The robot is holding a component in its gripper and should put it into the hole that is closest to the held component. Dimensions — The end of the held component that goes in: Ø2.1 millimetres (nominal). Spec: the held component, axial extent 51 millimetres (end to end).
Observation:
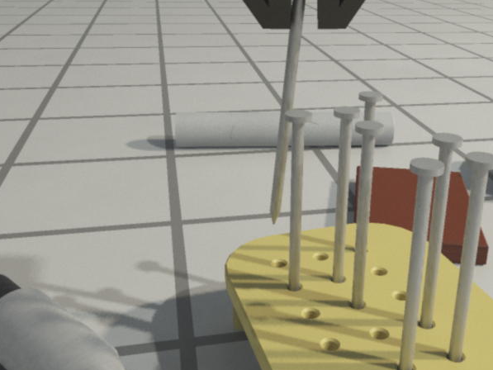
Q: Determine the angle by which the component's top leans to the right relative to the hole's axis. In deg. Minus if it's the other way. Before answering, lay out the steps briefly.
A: Tip at (273, 224)
30 mm back along its center line: (290, 77)
If it were straight, that would be at (275, 69)
The difference has a component of 14.8 px to the right
At about 5.84 px/mm, that's 14.8 / 5.84 = 2.5 mm
Its top leans asin(2.5 / 30) = 5° that way, so its tip points to the left
Final answer: 5
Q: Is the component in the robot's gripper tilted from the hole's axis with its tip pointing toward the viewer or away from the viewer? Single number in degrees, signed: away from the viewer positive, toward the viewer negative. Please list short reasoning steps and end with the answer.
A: If it were straight, the component would be seen about 63° from end-on
It's seen about 55° from end-on
Its top leans 63 - 55 = 8° toward the viewer, so its tip points away from the viewer
Final answer: 8
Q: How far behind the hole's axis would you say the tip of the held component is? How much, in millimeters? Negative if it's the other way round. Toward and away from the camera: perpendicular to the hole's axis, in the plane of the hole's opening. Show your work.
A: Tip at (273, 224), hole at (279, 263)
Gap along the axis ≈ 8.8 mm
Pushed straight in, it lands at (273, 264)
Its miss has a component of 1.4 px toward the viewer
Scale that way ≈ 2.61 px/mm
Offset = 1.4 / 2.61 = 0.5 mm
Final answer: -0.5
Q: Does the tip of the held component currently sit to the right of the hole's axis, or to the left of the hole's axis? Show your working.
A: Tip at (273, 224), hole at (279, 263)
Gap along the axis ≈ 8.8 mm
Pushed straight in, it lands at (273, 264)
Its miss has a component of 6.3 px to the left
Scale that way ≈ 5.08 px/mm
Offset = 6.3 / 5.08 = 1.2 mm
Final answer: left
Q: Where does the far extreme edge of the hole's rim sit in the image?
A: (279, 259)
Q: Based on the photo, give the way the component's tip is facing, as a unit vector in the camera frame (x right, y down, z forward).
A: [-0.12, 0.87, 0.47]
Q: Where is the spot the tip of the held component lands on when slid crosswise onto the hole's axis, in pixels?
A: (280, 223)
